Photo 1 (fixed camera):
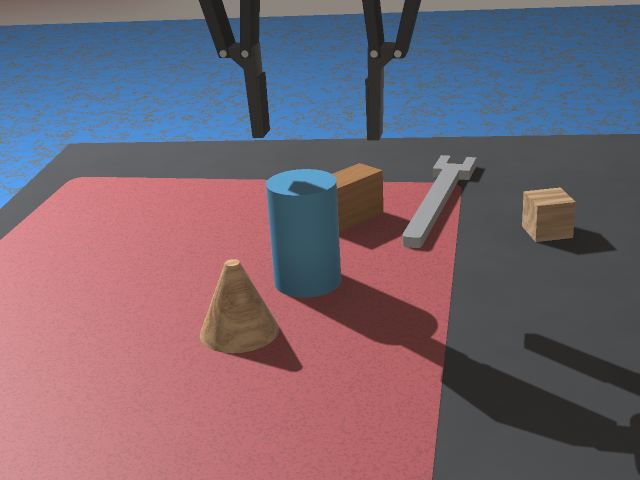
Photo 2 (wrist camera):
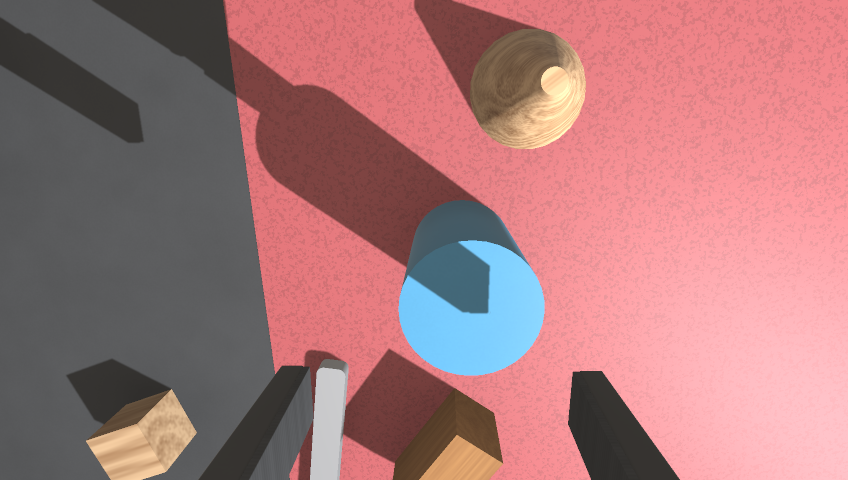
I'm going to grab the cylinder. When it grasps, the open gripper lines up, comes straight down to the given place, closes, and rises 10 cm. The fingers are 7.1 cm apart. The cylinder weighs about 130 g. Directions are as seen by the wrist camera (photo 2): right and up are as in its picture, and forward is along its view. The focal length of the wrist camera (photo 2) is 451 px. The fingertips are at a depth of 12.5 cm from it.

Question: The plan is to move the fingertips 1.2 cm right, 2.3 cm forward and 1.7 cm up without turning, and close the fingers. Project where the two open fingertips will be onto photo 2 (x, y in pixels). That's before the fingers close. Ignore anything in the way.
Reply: [364, 318] and [582, 322]

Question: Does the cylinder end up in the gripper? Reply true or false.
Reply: false
